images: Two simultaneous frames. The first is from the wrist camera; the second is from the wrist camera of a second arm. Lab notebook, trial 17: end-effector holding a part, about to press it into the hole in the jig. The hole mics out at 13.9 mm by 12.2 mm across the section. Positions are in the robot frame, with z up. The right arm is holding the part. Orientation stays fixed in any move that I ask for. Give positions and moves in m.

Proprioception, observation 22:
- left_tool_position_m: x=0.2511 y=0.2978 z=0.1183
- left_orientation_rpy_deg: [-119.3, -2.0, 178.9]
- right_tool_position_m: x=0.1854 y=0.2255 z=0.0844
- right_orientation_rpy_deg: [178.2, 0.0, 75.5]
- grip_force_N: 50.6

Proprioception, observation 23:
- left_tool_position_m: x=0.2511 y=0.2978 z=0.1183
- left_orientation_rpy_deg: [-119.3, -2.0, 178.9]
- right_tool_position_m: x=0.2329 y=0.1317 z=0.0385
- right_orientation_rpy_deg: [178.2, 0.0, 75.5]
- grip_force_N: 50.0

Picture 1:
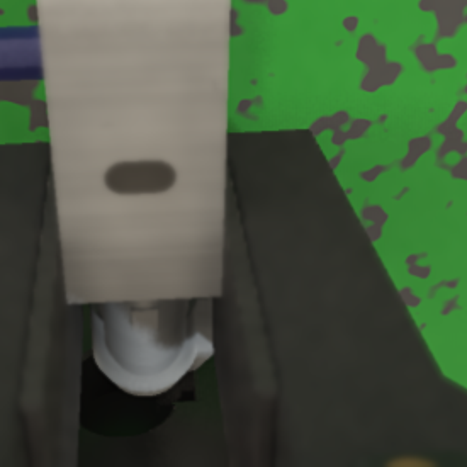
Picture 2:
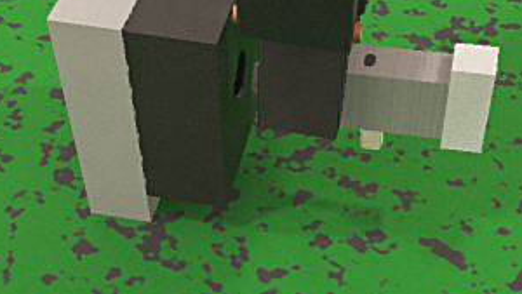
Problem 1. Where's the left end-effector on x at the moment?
0.2511 m

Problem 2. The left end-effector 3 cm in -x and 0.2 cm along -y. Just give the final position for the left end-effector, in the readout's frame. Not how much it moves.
x=0.2211 y=0.2958 z=0.1183

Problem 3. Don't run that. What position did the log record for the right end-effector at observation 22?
x=0.1854 y=0.2255 z=0.0844
